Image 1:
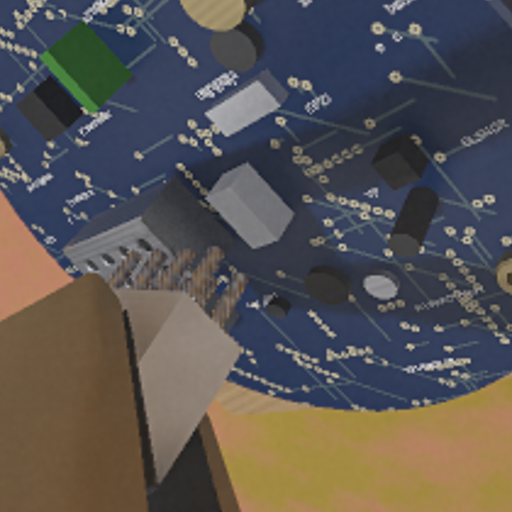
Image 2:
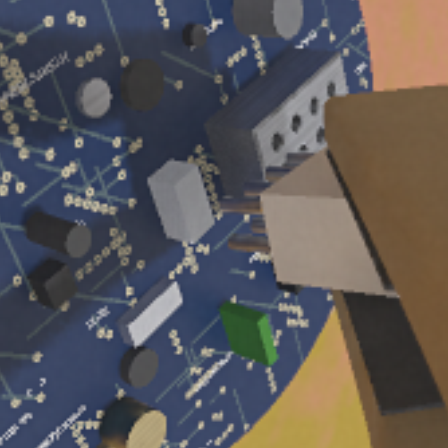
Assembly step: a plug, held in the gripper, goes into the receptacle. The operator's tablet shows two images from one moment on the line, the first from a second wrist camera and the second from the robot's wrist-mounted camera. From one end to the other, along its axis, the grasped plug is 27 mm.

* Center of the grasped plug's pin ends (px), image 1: (186, 266)
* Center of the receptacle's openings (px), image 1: (127, 269)
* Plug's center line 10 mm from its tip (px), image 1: (144, 330)
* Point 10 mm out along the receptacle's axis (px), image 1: (87, 317)
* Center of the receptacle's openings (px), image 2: (310, 129)
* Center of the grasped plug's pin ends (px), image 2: (262, 198)
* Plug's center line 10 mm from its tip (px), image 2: (328, 202)
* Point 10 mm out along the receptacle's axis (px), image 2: (369, 138)
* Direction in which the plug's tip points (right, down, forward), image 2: [-0.68, -0.02, 0.73]
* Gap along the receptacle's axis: 3.6 mm
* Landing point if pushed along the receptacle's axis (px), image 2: (240, 193)
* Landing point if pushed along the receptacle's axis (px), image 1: (200, 246)

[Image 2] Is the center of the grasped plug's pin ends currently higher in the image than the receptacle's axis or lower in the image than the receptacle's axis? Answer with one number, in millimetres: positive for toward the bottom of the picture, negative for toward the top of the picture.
10.6

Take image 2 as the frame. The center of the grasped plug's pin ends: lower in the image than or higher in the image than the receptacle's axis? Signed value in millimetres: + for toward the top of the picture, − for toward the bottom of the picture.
-10.6

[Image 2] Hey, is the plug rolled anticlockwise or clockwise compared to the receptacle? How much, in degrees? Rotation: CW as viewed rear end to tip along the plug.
Clockwise, 11 degrees

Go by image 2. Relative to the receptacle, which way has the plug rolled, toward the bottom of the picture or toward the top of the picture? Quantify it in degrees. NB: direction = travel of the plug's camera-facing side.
Up, 11 degrees

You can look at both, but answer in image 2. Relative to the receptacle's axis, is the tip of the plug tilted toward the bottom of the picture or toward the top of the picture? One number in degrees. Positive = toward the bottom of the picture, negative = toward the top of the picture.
8

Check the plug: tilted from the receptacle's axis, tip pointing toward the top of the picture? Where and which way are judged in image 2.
No

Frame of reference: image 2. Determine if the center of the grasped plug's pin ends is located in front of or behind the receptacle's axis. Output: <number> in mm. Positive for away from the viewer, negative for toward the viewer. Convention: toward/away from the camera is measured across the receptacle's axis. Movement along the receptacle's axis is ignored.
-13.9

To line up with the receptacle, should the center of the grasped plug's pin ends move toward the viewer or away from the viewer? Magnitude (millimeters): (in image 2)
Away, 13.9 mm

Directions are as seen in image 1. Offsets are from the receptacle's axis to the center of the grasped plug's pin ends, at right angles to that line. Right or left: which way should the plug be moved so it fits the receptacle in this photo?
left

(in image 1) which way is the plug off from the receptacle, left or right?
right
